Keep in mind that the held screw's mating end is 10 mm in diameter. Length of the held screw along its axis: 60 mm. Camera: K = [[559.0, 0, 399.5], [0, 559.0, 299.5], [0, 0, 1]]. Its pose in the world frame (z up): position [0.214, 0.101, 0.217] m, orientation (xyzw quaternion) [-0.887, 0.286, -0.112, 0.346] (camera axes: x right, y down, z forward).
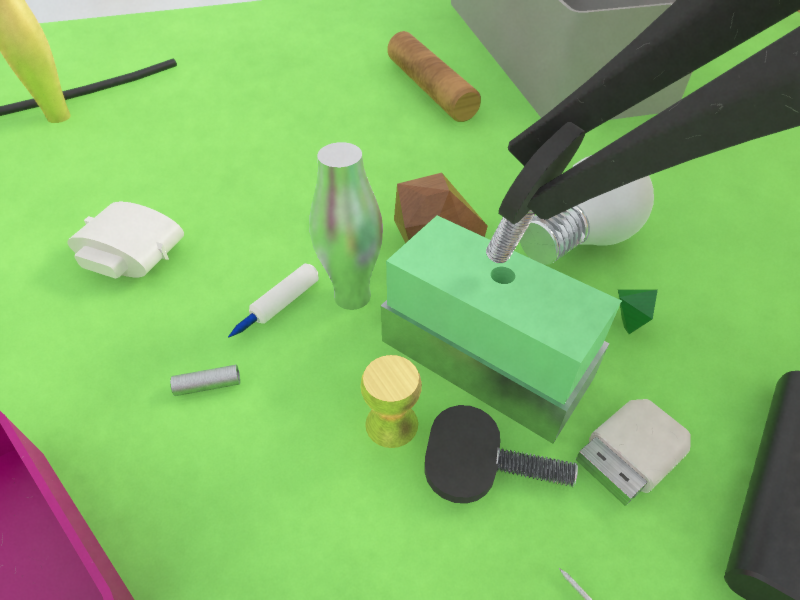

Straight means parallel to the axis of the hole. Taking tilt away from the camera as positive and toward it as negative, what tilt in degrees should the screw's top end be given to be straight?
+7°

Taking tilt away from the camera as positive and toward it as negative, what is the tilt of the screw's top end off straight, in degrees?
-7°

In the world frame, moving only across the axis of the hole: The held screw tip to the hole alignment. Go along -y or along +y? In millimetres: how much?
-y, 3.2 mm

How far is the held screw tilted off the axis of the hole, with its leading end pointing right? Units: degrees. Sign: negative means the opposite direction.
-13

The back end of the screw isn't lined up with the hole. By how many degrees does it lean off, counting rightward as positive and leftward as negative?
+13°

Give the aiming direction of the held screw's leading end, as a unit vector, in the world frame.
[-0.05, 0.25, -0.97]

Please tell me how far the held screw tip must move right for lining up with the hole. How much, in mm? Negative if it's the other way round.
3.7

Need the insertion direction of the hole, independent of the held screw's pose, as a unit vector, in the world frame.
[0.00, 0.00, -1.00]

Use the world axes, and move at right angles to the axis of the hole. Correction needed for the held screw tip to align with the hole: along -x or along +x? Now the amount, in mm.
+x, 2.0 mm

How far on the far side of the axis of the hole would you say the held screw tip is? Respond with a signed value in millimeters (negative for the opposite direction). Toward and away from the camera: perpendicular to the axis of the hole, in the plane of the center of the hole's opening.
0.6
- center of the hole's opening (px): (502, 275)
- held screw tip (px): (497, 254)
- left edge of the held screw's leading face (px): (485, 250)
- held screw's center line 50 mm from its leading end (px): (548, 163)
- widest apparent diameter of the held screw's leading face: 24 px
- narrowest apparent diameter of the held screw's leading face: 18 px
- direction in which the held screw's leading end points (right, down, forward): [-0.19, 0.52, 0.83]
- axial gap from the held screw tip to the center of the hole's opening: 10.4 mm
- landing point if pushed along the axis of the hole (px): (494, 272)
